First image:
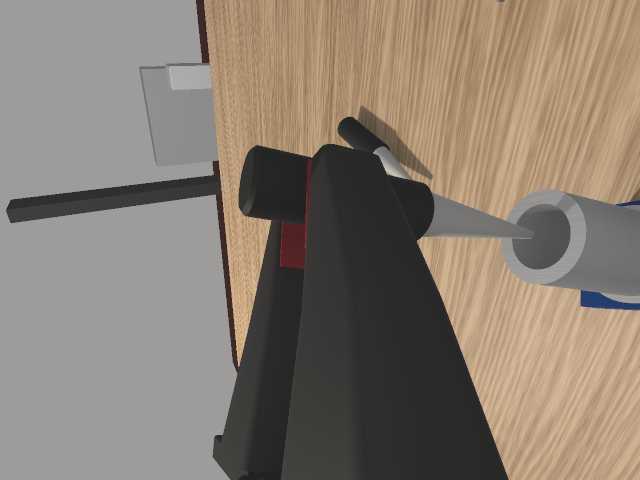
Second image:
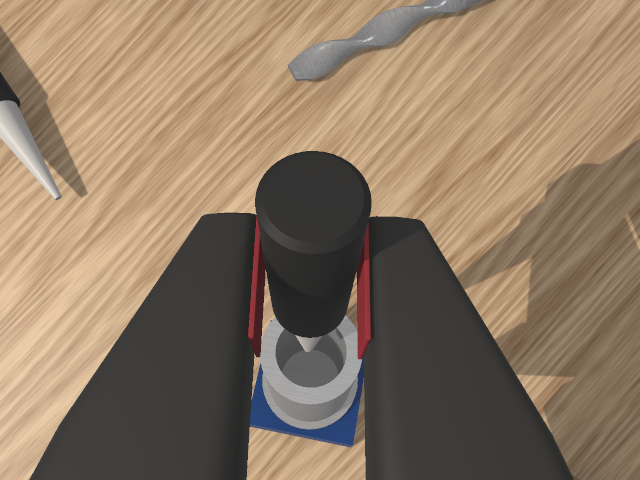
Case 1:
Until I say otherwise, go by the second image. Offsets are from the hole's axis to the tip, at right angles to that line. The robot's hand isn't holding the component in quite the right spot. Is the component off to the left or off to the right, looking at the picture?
It's off to the left.
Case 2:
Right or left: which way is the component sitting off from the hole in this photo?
left
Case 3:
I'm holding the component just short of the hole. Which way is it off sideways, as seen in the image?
Left.
